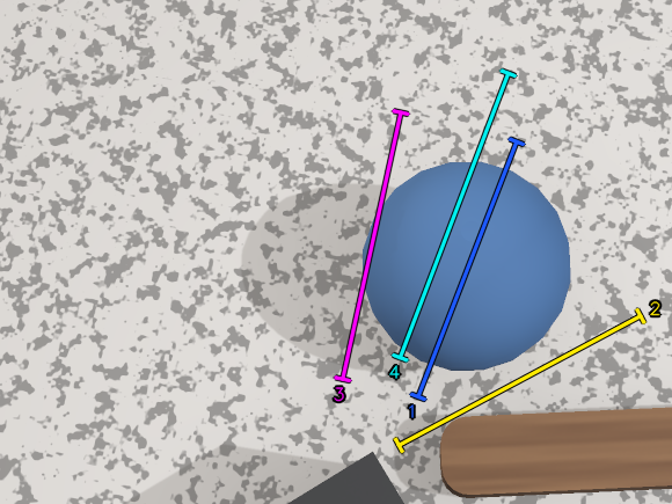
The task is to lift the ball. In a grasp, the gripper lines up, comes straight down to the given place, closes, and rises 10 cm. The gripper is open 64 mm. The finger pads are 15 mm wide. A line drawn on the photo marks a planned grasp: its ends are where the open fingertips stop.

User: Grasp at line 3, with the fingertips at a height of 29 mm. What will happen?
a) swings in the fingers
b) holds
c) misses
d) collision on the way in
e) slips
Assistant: e
